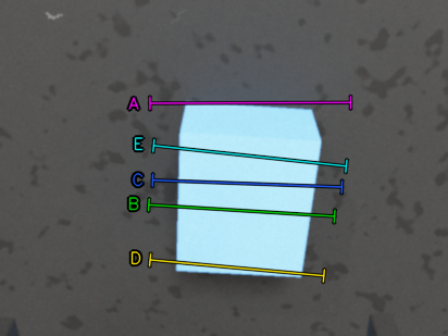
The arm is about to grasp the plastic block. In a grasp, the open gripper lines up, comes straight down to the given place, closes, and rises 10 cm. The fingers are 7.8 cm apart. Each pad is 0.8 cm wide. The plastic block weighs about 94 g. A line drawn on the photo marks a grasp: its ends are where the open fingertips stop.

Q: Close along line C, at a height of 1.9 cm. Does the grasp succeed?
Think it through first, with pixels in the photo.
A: Open fingertips: (152, 180) and (341, 186)
Way in: clear.
The fingers overlap it by 1.3 cm from their tips.
Width at the pads: 5.2 cm
Once gripped, the pads press on it head-on.
Weight: about 94 g
Center of mass: (244, 190), 0.5 cm horizontally from the middle of where it's gripped
The pads can hold that.
Answer: Yes
